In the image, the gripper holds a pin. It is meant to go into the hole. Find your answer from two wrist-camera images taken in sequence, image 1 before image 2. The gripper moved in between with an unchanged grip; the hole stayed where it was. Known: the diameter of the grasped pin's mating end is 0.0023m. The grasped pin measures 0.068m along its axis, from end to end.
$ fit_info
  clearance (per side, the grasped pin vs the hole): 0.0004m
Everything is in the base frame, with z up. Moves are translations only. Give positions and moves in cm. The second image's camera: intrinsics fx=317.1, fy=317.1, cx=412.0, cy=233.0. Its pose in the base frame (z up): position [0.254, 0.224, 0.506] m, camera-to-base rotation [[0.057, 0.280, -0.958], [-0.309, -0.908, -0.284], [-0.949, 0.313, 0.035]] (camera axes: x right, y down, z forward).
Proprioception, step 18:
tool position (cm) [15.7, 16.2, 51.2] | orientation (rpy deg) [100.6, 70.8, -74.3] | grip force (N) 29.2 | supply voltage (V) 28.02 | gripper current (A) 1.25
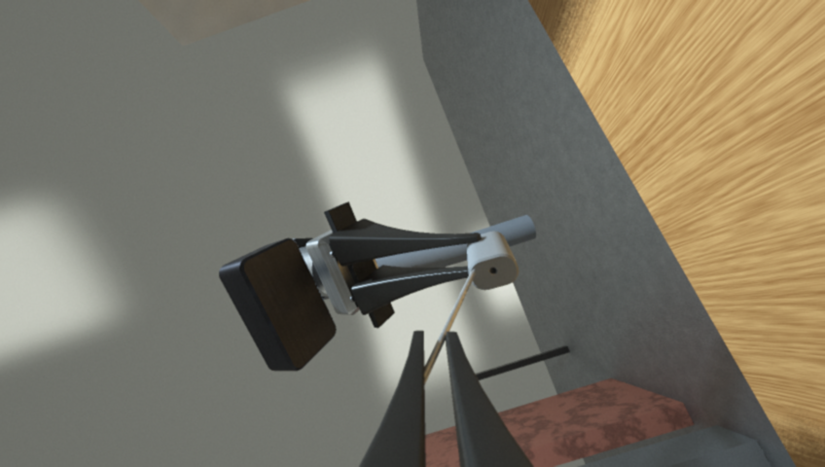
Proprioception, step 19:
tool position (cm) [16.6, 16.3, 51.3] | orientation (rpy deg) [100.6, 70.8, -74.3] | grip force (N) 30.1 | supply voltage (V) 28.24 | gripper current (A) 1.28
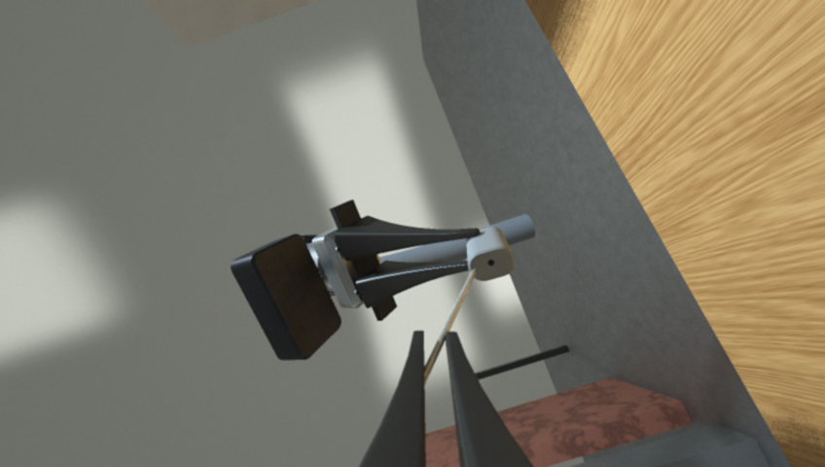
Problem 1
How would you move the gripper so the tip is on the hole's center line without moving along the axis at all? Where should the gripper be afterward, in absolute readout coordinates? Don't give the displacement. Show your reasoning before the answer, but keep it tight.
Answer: Now at [16.6, 16.3, 51.3]
Move by [0.2, -0.3, -0.7]
x: 16.6 + 0.2 = 16.8
y: 16.3 - 0.3 = 16.0
z: 51.3 - 0.7 = 50.6
Final answer: [16.8, 16.0, 50.6]
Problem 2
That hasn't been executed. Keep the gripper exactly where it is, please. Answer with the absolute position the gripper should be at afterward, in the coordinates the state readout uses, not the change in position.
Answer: [16.6, 16.3, 51.3]
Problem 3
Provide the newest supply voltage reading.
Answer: 28.24 V
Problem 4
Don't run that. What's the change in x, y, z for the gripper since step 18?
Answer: [0.9, 0.1, 0.1]
